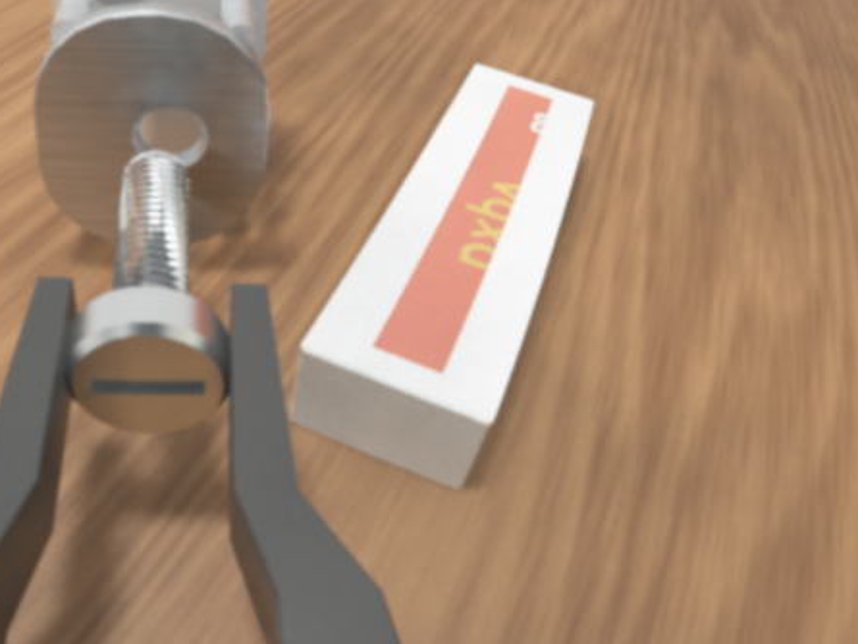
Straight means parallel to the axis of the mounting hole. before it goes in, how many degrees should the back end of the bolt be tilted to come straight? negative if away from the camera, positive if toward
-3°

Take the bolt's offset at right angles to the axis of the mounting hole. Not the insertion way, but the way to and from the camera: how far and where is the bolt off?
1.5 mm too far from the camera

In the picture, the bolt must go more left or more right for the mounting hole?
More right

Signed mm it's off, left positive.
1.7 mm

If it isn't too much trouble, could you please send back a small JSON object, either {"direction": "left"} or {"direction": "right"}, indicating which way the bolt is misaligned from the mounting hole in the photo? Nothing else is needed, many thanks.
{"direction": "left"}
